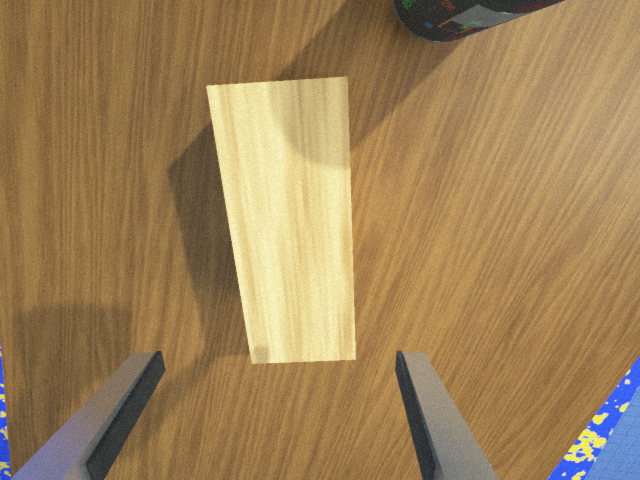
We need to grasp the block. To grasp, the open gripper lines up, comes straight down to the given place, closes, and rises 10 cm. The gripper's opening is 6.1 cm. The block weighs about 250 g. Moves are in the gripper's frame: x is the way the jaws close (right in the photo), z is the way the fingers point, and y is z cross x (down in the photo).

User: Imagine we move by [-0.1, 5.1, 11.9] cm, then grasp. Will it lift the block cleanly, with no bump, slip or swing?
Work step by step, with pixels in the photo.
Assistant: Open fingertips: [254, 294] and [353, 294]
Their height above the table: 1.4 cm
Way in: clear.
The fingers overlap it by 4.9 cm from their tips.
Width at the pads: 5.1 cm
Once gripped, the pads press on it head-on.
Weight: about 250 g
Center of mass: [297, 219], 5.5 cm horizontally from the middle of where it's gripped
The pads can hold that.
Answer: Yes.
